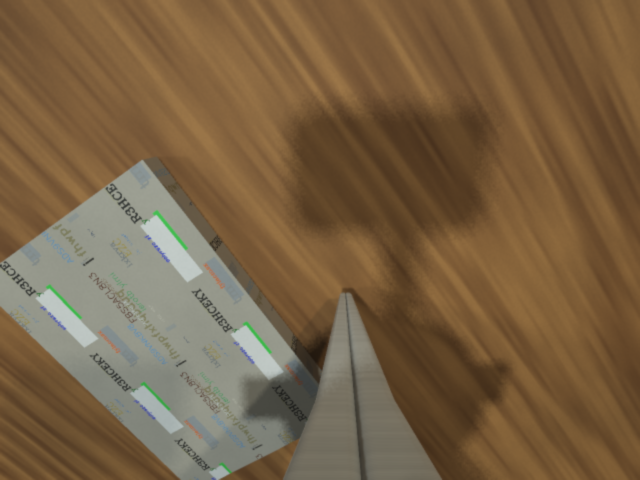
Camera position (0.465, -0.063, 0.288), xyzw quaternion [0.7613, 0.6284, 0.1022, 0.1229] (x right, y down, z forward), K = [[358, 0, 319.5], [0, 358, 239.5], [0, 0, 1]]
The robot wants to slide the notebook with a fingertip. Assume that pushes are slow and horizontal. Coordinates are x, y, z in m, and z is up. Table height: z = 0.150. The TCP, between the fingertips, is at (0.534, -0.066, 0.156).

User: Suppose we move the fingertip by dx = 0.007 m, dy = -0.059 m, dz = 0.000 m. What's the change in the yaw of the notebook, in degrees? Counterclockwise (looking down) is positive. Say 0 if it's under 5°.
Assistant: 0

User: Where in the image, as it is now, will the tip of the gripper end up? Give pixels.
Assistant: (212, 335)

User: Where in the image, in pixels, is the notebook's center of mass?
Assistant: (177, 345)
